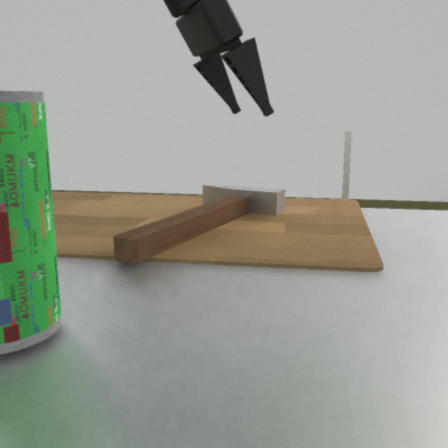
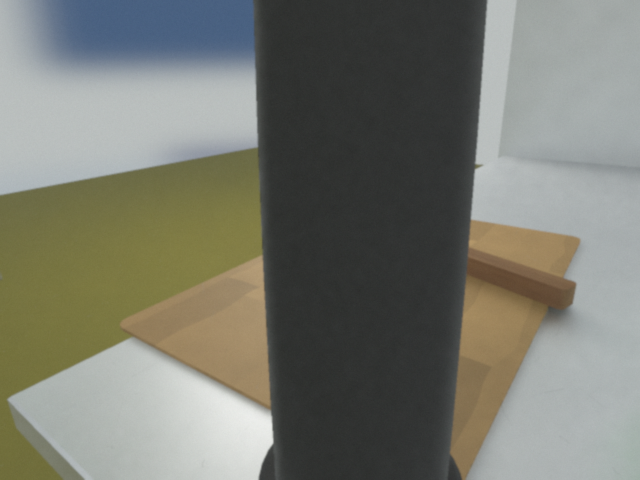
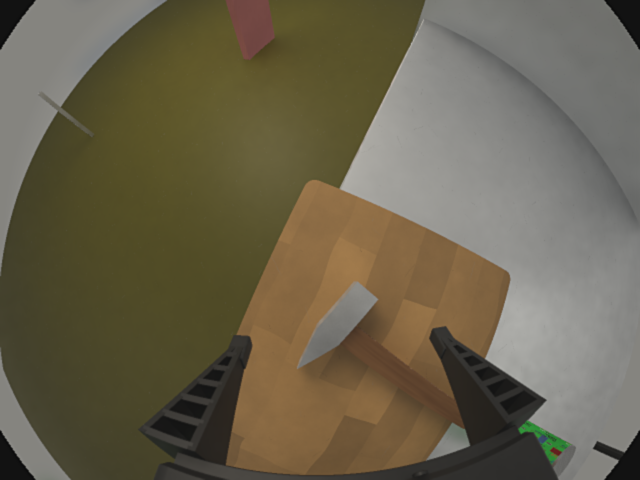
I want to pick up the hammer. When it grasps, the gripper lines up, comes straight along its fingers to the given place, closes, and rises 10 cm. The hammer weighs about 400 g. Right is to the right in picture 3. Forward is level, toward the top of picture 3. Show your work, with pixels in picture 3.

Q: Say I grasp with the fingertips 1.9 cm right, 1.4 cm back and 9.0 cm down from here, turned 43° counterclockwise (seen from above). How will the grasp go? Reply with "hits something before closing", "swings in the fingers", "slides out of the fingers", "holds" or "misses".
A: Open fingertips: (315, 366) and (391, 293)
Their height above the table: 1.5 cm
Way in: clear.
The fingers overlap it by 0.6 cm from their tips.
Width at the pads: 2.2 cm
Once gripped, the pads press on it about 5° from head-on.
Weight: about 400 g
Center of mass: (349, 331)
The pads can hold that.
Answer: holds
